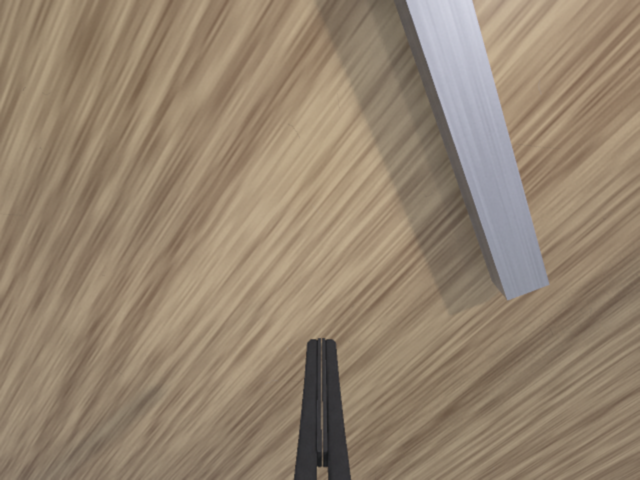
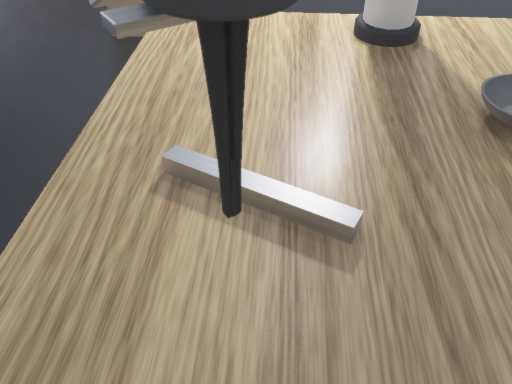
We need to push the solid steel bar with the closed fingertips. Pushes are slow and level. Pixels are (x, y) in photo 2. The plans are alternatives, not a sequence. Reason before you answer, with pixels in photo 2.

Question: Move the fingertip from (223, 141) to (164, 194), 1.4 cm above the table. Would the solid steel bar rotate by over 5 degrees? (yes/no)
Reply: Center of mass: (255, 190)
Looking along the push, its line passes 5.8 cm right of the center of mass.
Pushing on the right turns it counterclockwise.
Answer: yes

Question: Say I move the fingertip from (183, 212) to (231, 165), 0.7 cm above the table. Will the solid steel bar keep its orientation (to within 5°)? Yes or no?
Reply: Center of mass: (255, 190)
Looking along the push, its line passes 3.7 cm left of the center of mass.
Pushing on the left turns it clockwise.
Answer: No

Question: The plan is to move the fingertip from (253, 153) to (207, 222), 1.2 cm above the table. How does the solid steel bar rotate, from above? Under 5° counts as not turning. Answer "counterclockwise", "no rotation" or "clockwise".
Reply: Center of mass: (255, 190)
Looking along the push, its line passes 1.9 cm right of the center of mass.
Pushing on the right turns it counterclockwise.
Answer: counterclockwise

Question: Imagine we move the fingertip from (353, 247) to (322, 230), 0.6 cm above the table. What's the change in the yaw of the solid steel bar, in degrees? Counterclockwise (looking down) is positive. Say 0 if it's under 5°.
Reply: Center of mass: (255, 190)
The line of the push goes through the center of mass.
That leaves almost no lever to turn it.
Answer: 0

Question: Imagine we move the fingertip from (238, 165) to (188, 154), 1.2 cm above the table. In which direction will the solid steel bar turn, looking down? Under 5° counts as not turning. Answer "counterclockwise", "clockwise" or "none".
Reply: Center of mass: (255, 190)
Looking along the push, its line passes 2.3 cm right of the center of mass.
The fingertip meets that side 79° from head-on, so it slides along it, and the force ends up near the center of mass.
Answer: none
